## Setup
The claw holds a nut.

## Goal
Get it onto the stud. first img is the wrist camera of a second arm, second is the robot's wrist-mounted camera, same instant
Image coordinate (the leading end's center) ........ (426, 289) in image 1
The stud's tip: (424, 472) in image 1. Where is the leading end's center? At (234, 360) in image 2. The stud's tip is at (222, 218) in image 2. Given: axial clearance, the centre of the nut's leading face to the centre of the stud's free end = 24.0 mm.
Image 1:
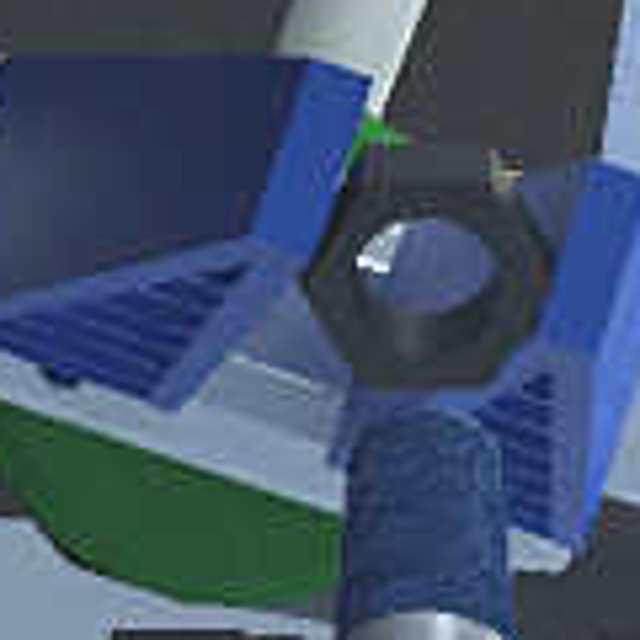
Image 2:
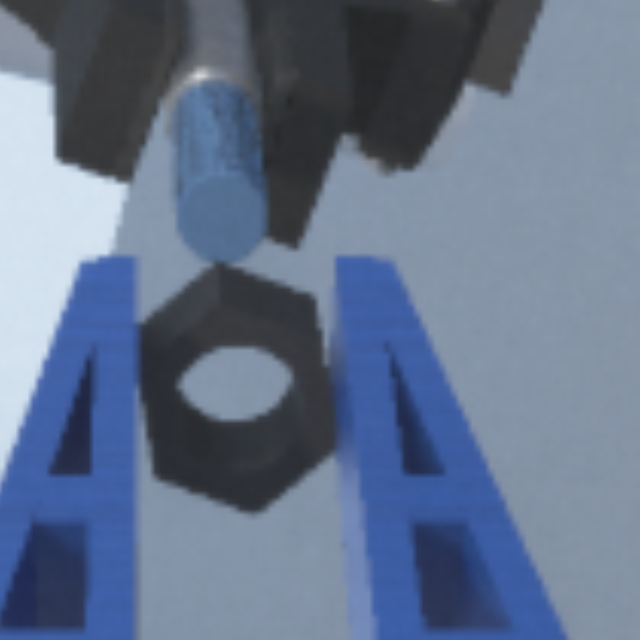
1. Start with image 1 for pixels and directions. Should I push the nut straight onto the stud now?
Yes. It's lined up and straight, so push it straight on.
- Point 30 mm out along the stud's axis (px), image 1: (426, 250)
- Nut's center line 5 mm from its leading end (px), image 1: (426, 257)
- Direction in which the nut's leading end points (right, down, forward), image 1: [-0.04, 0.42, -0.91]
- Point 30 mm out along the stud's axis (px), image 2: (237, 403)
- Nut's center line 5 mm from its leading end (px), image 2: (237, 395)
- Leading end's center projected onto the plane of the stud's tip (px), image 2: (222, 218)
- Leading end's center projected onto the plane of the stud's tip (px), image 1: (424, 472)
